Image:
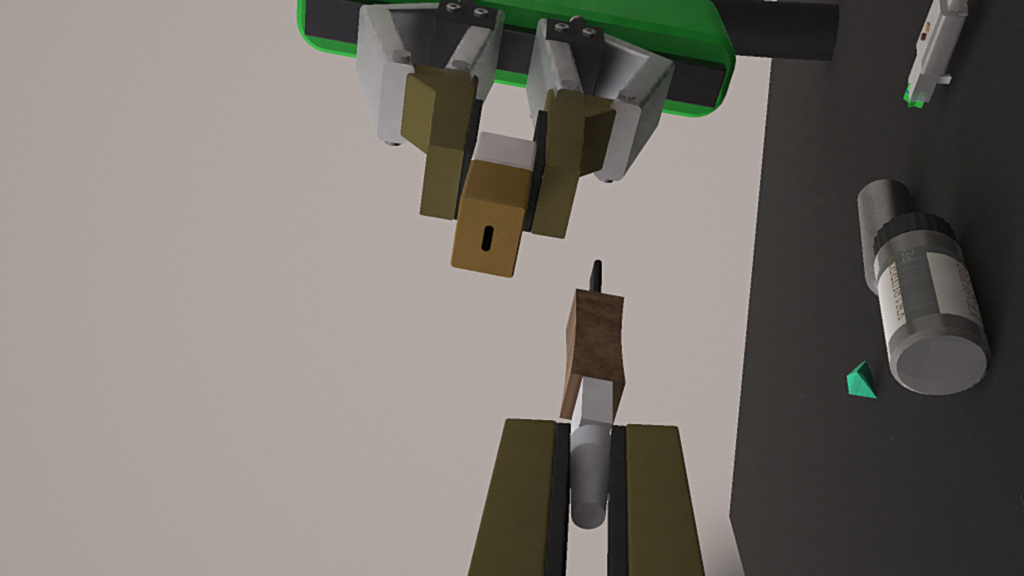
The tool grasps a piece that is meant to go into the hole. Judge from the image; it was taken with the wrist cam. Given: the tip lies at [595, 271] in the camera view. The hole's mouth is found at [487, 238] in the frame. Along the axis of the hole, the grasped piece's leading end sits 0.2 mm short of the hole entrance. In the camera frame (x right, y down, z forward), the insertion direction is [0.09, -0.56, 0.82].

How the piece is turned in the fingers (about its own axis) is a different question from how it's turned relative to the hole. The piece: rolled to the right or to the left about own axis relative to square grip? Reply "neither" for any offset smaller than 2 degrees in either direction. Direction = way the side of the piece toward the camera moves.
right
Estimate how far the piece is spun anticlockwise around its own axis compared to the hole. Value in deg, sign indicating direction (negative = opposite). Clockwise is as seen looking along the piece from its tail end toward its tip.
1
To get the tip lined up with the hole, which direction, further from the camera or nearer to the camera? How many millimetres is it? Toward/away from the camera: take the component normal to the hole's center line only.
4.6 mm nearer
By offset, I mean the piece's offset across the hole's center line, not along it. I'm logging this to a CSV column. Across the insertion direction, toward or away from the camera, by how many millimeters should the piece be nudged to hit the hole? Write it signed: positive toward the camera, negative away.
4.6
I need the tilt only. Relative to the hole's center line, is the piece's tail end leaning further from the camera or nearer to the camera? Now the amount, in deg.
0 degrees
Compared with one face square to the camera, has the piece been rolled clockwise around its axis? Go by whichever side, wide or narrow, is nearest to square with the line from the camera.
yes
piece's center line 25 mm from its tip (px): [593, 347]
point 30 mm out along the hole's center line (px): [467, 328]
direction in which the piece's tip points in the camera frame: [0.09, -0.56, 0.82]
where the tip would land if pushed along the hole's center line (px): [595, 270]
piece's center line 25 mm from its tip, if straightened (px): [593, 347]
